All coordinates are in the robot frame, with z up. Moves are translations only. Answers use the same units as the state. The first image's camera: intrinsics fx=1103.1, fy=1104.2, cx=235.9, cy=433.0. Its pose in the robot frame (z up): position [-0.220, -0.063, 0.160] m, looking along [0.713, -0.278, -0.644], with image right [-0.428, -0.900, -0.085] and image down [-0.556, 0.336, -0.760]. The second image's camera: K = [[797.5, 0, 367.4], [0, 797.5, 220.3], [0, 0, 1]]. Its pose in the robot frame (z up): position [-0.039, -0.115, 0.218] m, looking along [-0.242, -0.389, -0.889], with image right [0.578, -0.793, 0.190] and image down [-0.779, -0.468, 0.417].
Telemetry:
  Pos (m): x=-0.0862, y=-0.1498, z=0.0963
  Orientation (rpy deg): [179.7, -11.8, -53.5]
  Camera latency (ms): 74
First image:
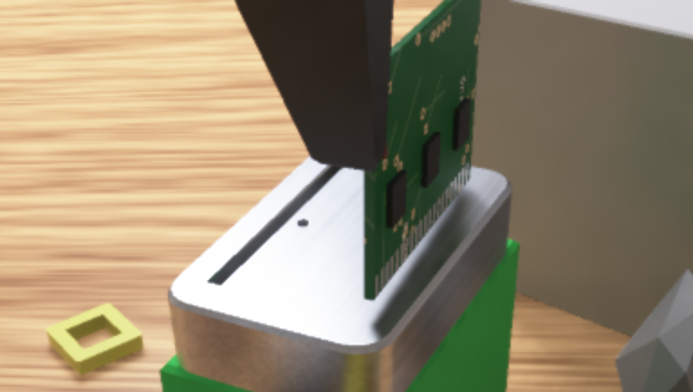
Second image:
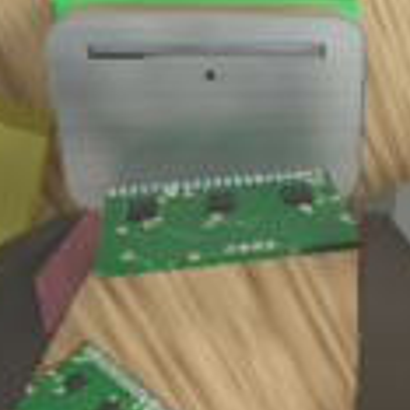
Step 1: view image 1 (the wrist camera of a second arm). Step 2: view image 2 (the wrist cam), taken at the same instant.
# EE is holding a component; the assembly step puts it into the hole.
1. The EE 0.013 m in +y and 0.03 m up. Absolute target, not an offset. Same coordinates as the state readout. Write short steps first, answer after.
Now at x=-0.0862, y=-0.1498, z=0.0963
Move by x=0.0000, y=0.0130, z=0.0300
x: -0.0862 + 0.0000 = -0.0862
y: -0.1498 + 0.0130 = -0.1368
z: 0.0963 + 0.0300 = 0.1263
=> x=-0.0862, y=-0.1368, z=0.1263
